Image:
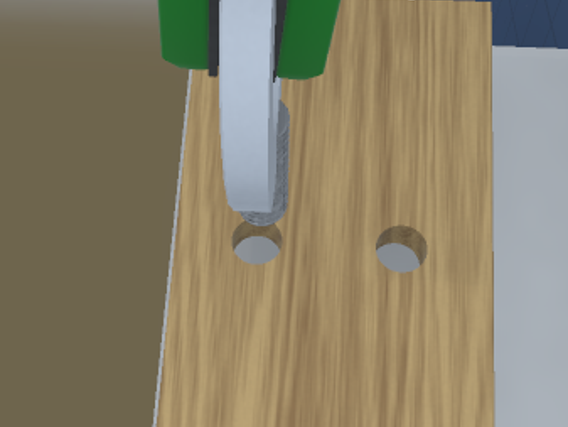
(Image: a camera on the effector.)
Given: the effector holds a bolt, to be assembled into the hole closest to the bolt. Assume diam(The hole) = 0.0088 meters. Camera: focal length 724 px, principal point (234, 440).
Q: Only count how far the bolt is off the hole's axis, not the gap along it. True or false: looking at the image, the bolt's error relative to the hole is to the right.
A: True
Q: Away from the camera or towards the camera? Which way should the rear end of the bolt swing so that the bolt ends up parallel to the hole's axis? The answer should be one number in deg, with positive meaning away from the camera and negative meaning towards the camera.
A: -1
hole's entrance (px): (256, 241)
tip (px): (262, 205)
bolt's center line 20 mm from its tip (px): (259, 117)
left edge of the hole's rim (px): (231, 240)
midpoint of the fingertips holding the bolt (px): (243, 58)
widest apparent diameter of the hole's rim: 51 px
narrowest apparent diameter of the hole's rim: 46 px
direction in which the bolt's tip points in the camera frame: [0.06, 0.25, 0.97]
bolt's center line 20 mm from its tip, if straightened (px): (264, 120)
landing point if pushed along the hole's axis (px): (261, 241)
